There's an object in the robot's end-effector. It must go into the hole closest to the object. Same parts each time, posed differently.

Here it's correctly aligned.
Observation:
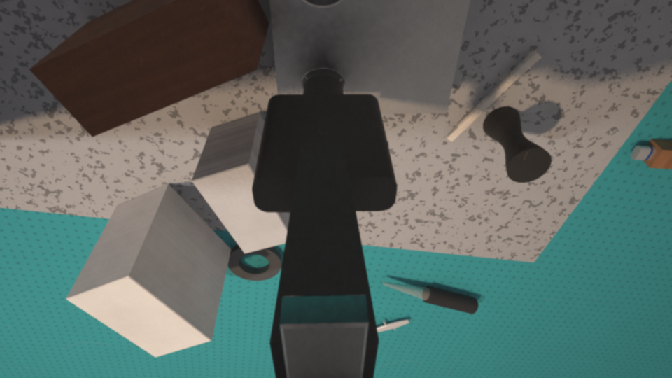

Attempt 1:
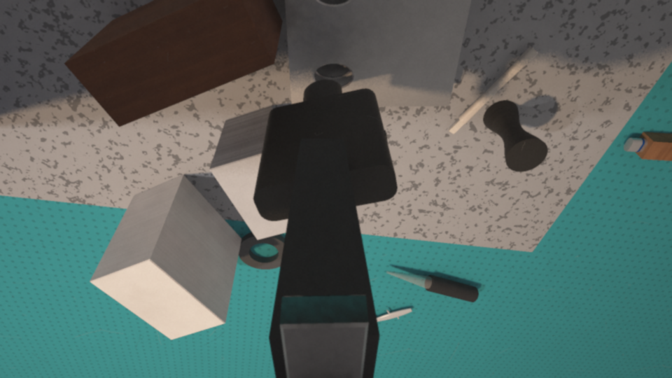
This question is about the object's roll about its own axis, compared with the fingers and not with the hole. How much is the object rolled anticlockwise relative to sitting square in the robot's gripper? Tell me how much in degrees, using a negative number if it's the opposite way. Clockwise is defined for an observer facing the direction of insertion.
+13
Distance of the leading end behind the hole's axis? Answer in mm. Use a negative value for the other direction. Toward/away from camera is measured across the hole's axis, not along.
-1.7
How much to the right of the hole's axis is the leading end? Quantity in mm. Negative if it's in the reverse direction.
-6.3
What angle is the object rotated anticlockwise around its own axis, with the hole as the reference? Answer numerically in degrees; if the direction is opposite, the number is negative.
+13
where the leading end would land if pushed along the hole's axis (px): [322, 74]
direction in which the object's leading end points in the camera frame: [-0.04, -0.62, 0.78]

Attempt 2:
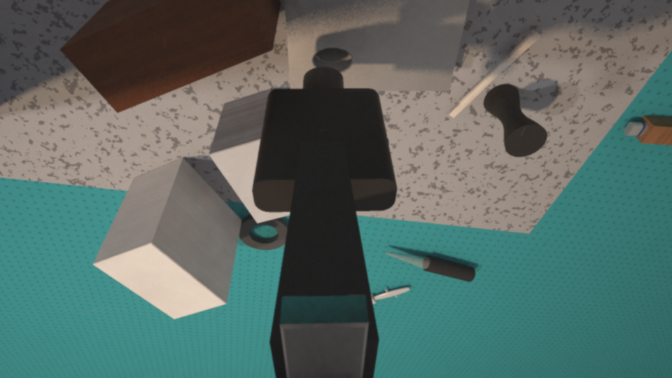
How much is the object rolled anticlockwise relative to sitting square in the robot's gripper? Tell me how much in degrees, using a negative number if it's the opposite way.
0
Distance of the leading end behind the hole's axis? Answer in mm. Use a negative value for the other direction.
-2.6
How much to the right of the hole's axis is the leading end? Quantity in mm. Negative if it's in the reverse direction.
-5.4
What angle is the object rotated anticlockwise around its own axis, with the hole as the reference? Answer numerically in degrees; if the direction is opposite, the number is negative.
0
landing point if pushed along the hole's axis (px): [323, 56]
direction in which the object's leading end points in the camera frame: [-0.03, -0.69, 0.72]

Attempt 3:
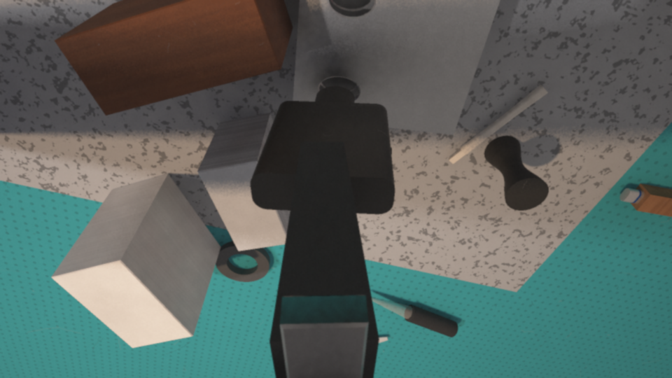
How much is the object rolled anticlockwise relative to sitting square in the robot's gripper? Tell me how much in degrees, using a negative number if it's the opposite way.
0
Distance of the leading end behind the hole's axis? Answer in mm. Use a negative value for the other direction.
+0.8
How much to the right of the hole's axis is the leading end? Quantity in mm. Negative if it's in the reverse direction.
-2.1
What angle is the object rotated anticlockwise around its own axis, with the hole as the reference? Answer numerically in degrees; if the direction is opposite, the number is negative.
+6
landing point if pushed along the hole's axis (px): [335, 91]
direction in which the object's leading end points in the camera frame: [0.05, -0.59, 0.81]

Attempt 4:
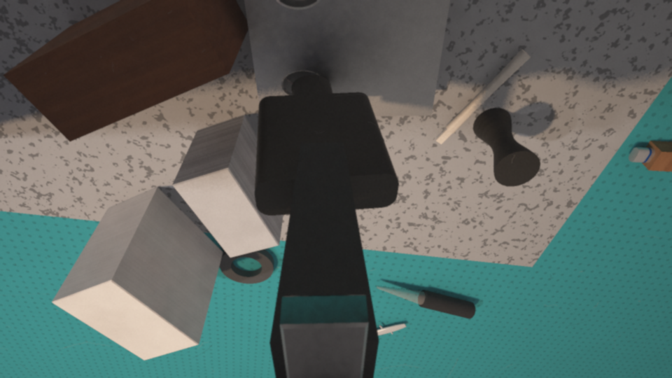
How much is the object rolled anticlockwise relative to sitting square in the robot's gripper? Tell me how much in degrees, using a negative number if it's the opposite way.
0
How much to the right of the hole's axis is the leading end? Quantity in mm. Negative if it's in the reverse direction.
+4.1
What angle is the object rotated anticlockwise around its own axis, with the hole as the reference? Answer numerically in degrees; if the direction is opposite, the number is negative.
-1
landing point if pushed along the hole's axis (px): [311, 85]
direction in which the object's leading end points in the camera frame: [-0.12, -0.65, 0.75]

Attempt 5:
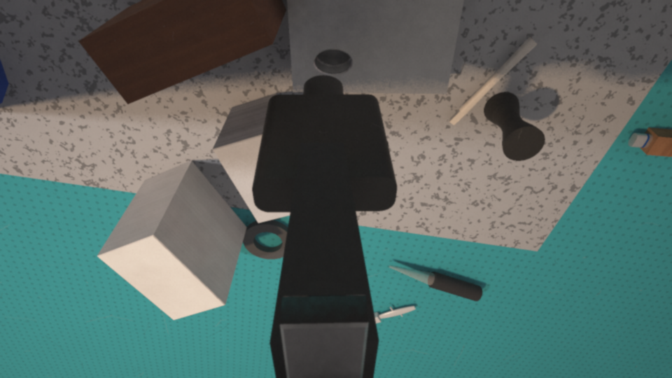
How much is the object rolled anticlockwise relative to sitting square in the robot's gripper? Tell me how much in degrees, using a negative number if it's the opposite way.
0
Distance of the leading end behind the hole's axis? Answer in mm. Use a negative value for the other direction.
-0.1
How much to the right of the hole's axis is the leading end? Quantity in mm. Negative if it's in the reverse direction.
-4.2
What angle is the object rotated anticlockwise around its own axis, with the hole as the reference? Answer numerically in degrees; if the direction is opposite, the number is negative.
0
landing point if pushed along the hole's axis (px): [326, 61]
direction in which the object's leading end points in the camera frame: [-0.03, -0.65, 0.76]
